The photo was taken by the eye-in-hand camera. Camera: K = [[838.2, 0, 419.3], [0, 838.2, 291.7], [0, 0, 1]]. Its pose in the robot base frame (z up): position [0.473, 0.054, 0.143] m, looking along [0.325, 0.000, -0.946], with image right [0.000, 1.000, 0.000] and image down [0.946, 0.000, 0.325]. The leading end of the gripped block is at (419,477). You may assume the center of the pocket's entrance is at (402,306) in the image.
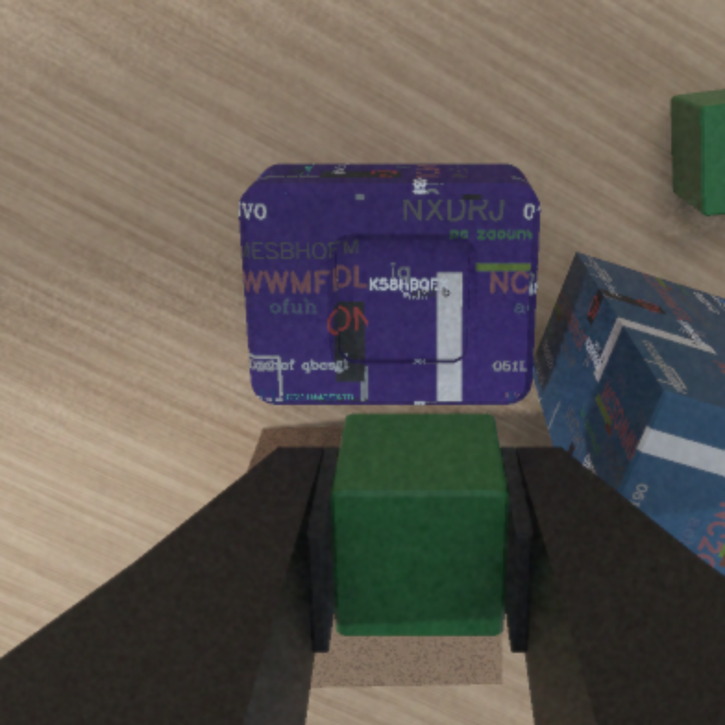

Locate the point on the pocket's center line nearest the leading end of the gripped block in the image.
(395,426)
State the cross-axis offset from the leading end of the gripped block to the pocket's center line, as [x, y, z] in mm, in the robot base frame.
[-8.7, -3.5, 0.0]
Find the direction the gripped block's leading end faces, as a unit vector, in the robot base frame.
[0.00, 0.00, -1.00]
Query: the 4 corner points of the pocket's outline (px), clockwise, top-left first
(334,242), (470,242), (467,367), (338,367)
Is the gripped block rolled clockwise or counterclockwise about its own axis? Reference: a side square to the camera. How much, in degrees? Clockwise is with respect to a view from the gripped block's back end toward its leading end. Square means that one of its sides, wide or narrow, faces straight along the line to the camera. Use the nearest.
0.0°
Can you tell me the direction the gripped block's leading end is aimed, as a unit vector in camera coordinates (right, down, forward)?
[0.00, -0.33, 0.95]
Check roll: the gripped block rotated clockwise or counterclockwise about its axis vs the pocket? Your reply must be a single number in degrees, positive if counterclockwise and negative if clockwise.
0.0
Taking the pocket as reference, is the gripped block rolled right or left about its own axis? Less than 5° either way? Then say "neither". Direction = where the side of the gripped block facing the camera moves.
neither
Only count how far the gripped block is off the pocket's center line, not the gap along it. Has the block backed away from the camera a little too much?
Yes
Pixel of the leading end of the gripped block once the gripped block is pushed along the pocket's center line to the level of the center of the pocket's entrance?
(419,345)
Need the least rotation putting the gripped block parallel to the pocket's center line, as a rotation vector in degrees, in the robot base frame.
[0, 0, 0]
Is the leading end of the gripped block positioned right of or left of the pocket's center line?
Right
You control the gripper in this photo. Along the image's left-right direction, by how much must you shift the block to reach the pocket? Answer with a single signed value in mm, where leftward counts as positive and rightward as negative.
+4 mm
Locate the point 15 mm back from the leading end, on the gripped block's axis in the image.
(419,537)
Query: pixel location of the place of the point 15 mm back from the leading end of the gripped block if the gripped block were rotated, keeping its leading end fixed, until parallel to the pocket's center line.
(419,537)
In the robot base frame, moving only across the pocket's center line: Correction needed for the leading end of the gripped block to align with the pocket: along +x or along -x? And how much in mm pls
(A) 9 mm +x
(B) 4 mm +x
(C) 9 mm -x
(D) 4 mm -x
C
